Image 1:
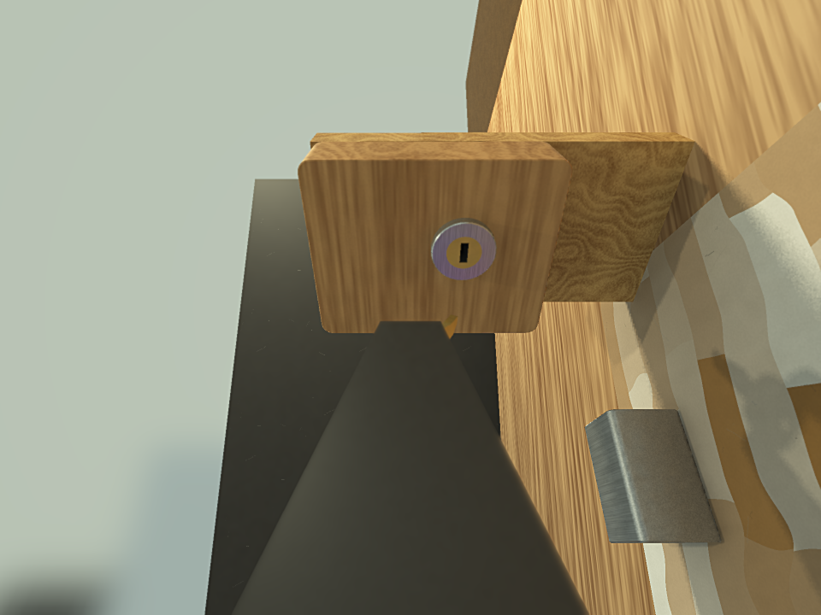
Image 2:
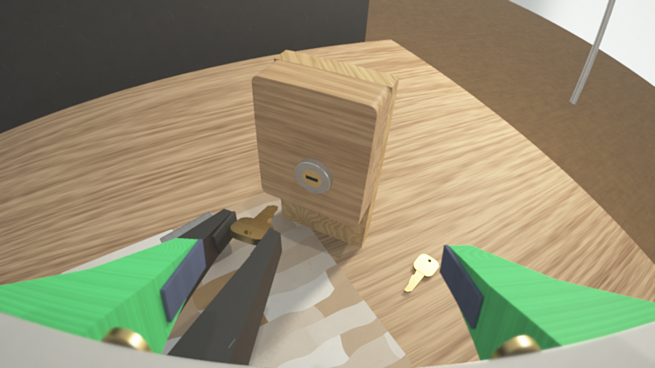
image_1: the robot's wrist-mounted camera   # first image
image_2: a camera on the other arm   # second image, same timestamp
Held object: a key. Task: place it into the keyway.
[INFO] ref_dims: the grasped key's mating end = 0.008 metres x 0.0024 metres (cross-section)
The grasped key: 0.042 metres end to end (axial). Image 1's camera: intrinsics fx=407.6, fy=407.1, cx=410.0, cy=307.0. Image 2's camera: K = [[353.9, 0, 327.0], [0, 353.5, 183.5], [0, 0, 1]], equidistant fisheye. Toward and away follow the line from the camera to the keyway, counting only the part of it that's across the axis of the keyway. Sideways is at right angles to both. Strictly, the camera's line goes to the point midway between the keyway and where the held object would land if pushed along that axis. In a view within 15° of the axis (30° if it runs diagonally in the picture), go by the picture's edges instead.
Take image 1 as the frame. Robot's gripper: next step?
Swing the key's tail end 23° right and 14° farther from the camera, pivoting on its tip. Shift the key 7.7 mm right and 2.7 mm closer to the camera. Then guide it straight in.
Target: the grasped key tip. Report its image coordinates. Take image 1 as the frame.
[453, 318]
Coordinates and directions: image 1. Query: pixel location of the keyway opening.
[464, 253]
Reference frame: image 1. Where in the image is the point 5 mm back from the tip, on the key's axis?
[448, 325]
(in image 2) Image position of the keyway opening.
[311, 178]
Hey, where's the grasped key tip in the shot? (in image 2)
[275, 207]
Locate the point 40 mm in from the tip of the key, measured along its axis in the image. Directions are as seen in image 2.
[245, 237]
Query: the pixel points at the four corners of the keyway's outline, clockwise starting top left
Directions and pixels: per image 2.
[305, 174], [317, 179], [317, 182], [305, 178]
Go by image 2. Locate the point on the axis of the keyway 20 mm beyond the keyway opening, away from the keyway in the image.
[297, 198]
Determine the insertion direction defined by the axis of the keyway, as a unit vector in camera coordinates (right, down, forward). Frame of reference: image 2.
[0.42, -0.62, 0.66]
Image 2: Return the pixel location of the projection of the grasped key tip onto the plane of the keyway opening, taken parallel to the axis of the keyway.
[305, 168]
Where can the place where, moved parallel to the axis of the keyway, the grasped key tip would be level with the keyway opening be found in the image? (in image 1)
[445, 262]
